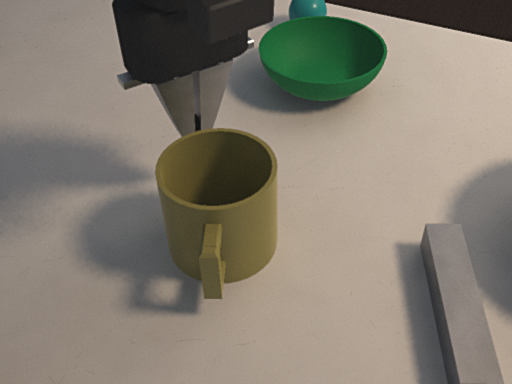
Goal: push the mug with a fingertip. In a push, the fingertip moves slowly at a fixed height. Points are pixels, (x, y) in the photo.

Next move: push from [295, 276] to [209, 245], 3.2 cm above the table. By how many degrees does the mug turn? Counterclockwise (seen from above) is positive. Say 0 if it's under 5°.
-20
